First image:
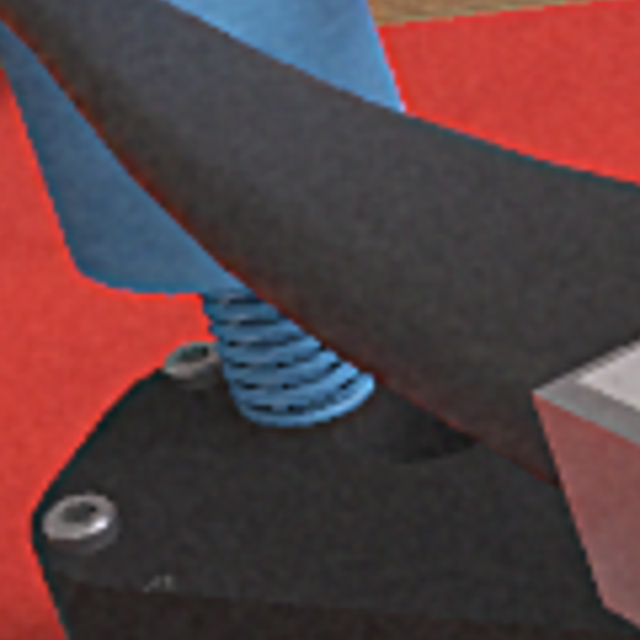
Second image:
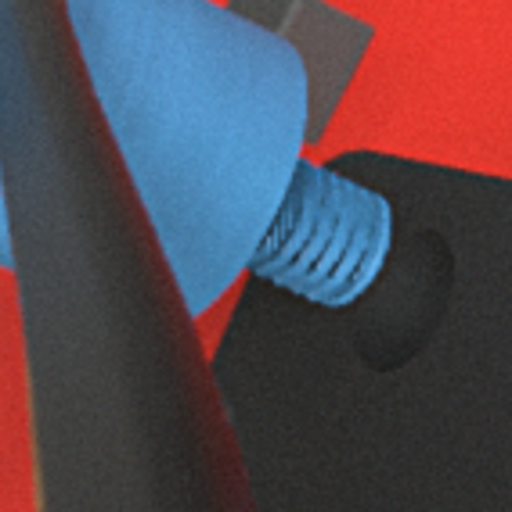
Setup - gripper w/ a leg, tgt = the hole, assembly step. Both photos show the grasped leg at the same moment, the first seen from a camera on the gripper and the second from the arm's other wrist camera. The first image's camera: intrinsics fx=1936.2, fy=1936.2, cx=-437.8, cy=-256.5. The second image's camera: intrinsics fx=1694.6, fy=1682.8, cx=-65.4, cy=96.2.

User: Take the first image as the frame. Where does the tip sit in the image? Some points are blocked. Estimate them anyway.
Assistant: (305, 392)
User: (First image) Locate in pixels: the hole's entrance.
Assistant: (419, 415)
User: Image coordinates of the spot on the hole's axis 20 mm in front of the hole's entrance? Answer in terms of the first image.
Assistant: (322, 140)
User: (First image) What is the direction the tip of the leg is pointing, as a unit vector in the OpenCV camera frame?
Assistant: [0.34, 0.94, 0.07]
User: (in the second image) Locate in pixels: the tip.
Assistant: (353, 250)
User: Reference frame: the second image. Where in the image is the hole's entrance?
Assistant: (402, 299)
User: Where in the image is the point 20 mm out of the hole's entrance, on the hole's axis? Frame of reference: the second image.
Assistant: (176, 196)
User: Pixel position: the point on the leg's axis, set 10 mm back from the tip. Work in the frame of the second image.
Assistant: (249, 201)
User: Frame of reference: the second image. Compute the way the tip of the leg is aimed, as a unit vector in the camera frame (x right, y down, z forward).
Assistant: [0.87, 0.41, 0.28]
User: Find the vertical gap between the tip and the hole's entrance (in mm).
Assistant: 0.2
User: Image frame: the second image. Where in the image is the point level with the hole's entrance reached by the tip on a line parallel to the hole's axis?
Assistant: (355, 251)
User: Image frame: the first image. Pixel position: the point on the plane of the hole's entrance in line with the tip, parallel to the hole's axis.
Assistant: (306, 395)
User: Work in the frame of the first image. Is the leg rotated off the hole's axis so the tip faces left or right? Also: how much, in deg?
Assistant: 0.6° left
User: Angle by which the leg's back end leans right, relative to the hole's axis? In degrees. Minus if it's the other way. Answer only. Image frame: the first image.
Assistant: 0.6
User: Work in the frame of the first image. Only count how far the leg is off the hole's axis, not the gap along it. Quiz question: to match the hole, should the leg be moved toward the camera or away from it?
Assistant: Toward it
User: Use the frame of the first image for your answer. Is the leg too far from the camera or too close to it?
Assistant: Too far from the camera, by 6.1 mm.
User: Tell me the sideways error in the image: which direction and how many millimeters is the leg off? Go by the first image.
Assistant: Left, 6.6 mm
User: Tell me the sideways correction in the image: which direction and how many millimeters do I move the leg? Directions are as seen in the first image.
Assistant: Right, 6.6 mm
